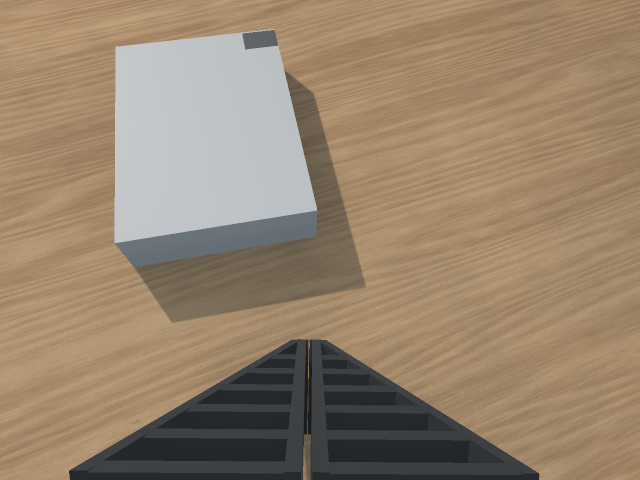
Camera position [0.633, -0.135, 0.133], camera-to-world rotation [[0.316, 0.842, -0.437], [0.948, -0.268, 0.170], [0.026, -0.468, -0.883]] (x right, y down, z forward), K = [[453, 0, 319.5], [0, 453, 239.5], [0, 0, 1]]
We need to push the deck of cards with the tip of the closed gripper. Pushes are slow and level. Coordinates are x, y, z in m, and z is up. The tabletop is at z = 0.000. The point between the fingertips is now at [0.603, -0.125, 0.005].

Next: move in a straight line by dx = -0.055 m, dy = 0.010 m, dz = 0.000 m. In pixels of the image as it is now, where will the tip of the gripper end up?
[288, 190]

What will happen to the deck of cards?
It slides, and turns counterclockwise by about 10° (seen from above).

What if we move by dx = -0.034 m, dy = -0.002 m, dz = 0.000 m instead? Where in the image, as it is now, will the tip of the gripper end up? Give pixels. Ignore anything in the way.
[269, 252]

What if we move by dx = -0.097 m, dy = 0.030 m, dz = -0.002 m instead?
[307, 93]

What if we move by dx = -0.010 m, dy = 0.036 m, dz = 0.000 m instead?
[410, 285]

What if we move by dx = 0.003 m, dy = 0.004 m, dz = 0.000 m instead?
[326, 361]
